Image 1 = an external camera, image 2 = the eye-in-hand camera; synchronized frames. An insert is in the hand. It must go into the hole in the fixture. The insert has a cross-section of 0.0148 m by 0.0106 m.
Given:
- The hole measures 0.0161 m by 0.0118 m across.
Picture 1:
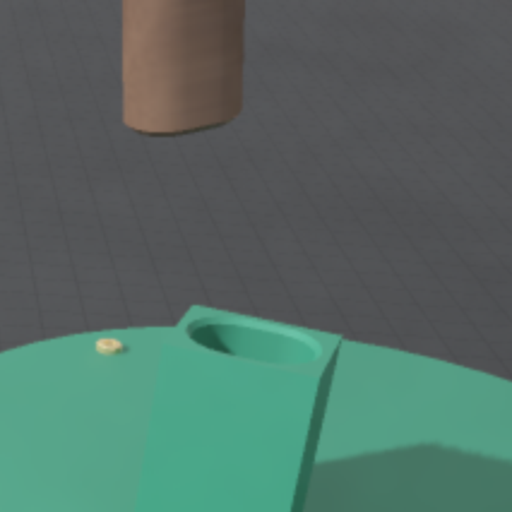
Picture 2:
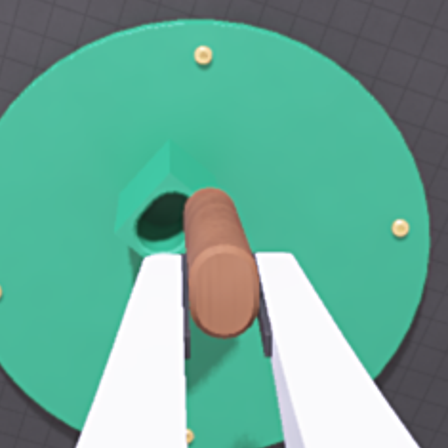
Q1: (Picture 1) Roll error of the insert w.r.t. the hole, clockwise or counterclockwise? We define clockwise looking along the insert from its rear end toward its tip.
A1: Counterclockwise

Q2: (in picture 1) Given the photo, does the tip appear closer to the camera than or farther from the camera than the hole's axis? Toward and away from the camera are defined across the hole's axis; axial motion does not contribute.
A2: Farther
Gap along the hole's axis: 26.0 mm
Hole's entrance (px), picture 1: (253, 339)

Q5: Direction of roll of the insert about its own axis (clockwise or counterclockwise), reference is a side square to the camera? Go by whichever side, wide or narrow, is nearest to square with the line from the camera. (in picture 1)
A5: Counterclockwise
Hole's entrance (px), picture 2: (167, 224)
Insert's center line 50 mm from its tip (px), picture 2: (222, 284)
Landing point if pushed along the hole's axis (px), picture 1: (150, 318)
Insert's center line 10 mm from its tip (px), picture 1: (183, 40)
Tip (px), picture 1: (182, 121)
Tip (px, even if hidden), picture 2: (209, 222)

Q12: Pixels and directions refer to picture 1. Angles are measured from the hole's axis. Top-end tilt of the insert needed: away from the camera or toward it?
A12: The top end needs tilting 5.0° away from the camera.

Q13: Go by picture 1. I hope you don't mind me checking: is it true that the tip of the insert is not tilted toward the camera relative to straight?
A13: Yes
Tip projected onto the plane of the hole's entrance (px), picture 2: (205, 182)
